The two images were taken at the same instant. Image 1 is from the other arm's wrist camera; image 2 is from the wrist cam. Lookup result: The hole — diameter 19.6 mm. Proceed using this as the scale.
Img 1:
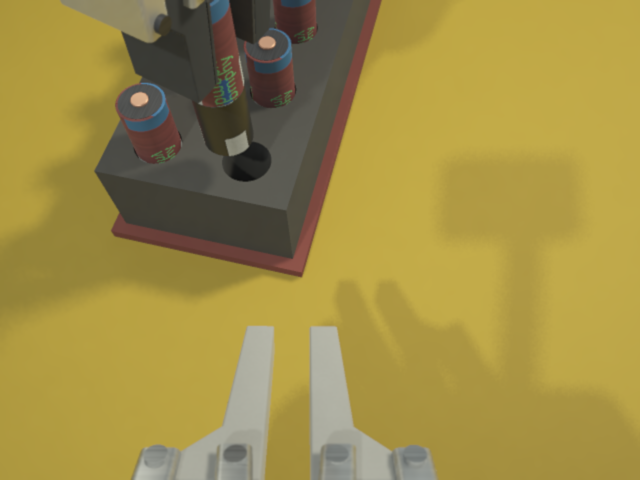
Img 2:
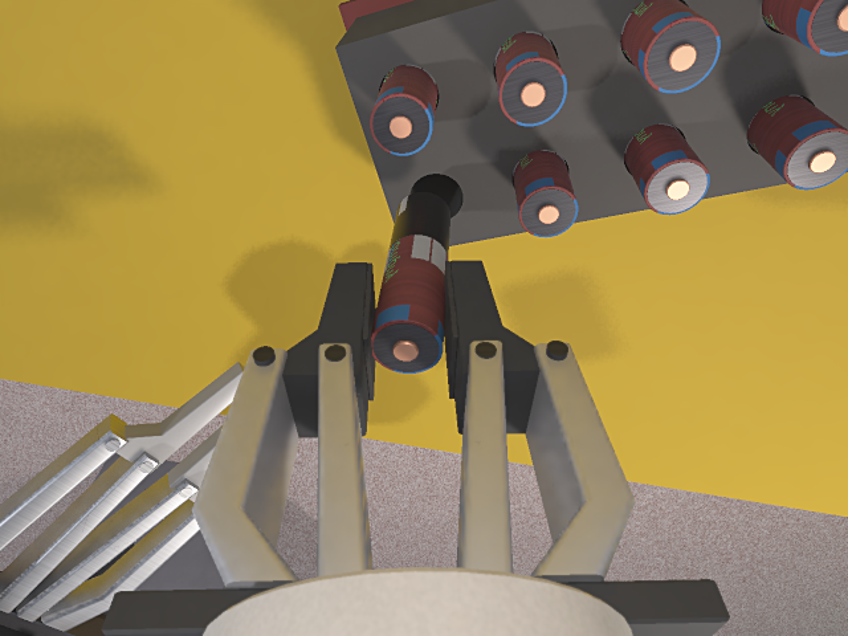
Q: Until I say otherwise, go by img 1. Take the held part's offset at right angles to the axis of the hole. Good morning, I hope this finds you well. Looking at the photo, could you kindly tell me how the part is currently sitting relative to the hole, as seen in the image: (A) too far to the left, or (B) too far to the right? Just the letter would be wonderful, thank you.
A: A
